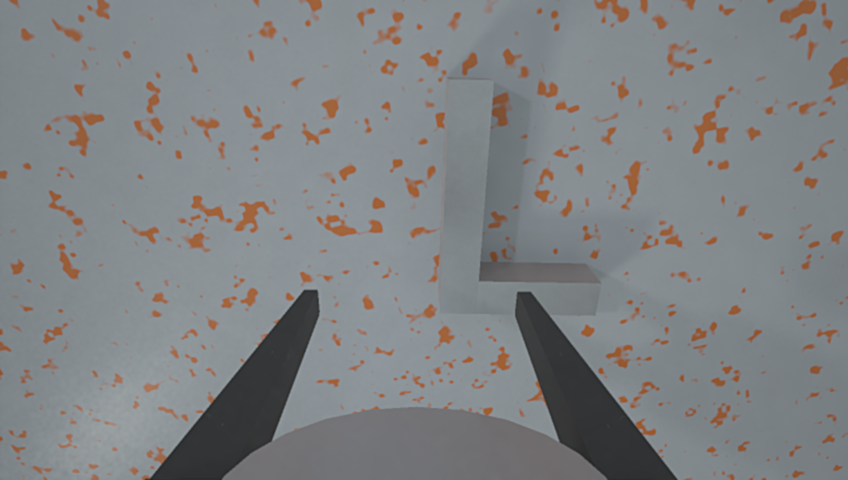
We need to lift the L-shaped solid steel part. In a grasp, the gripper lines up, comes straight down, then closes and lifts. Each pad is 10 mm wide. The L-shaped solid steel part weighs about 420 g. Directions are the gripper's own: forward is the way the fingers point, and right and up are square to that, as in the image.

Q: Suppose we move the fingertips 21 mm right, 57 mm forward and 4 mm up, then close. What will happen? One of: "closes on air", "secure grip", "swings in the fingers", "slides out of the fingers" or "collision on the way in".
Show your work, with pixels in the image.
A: Open fingertips: [392, 228] and [538, 230]
Their height above the table: 10 mm
Way in: clear.
The fingers overlap it by 10 mm from their tips.
Width at the pads: 15 mm
Once gripped, the pads press on it head-on.
Weight: about 420 g
Center of mass: [488, 233], 13 mm horizontally from the middle of where it's gripped
The pads can hold that.
Answer: secure grip

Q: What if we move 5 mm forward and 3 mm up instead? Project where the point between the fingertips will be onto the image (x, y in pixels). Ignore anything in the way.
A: [417, 285]

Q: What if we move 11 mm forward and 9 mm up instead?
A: [418, 263]

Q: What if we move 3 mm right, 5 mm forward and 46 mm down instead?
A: [424, 402]

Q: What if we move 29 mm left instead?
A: [330, 301]
